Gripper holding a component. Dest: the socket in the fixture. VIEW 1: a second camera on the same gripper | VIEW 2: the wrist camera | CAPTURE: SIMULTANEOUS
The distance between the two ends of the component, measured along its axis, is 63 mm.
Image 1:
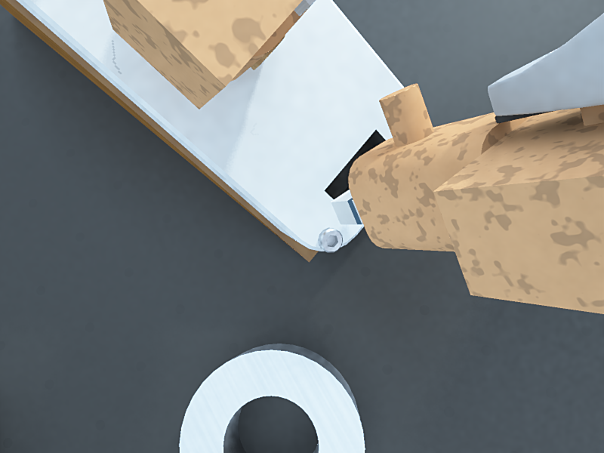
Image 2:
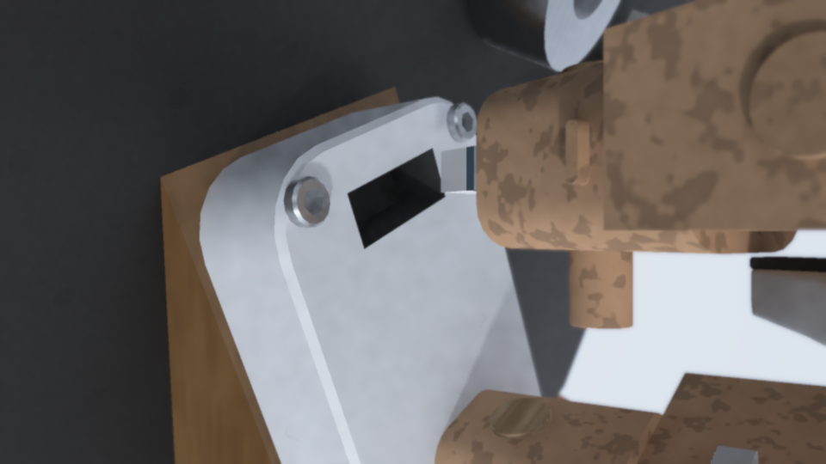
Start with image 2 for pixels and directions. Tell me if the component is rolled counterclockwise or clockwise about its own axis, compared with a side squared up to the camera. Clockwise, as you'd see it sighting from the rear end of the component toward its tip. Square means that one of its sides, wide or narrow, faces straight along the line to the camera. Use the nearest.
Clockwise
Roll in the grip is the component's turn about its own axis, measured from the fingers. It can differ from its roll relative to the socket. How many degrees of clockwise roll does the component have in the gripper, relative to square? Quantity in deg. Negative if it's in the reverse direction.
0
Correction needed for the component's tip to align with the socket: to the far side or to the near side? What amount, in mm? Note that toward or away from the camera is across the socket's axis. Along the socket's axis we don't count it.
7 mm to the near side
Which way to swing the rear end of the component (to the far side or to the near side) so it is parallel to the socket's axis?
Far side
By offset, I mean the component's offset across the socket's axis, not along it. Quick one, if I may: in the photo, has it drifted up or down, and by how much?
Up, 2 mm
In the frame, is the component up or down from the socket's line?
It's up from the line in the frame.
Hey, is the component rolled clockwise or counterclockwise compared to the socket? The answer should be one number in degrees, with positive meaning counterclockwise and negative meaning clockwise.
-23
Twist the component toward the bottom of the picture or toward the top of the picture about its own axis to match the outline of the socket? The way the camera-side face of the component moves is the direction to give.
Down
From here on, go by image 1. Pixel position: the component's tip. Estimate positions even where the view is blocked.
(361, 195)
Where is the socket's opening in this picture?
(360, 170)
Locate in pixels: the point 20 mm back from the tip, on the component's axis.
(433, 187)
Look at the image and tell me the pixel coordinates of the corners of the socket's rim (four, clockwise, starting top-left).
(376, 129), (395, 151), (345, 211), (324, 190)
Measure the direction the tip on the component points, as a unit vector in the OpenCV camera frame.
[-0.55, 0.00, 0.83]
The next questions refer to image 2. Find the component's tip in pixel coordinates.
(489, 175)
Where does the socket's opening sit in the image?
(400, 195)
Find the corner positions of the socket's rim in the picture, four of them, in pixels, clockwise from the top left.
(346, 193), (432, 147), (445, 196), (364, 249)
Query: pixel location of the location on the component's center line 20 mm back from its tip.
(603, 163)
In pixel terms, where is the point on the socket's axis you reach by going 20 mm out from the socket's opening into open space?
(526, 184)
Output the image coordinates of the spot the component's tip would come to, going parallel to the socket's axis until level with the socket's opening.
(428, 181)
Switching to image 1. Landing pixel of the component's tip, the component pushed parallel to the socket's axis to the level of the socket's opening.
(341, 190)
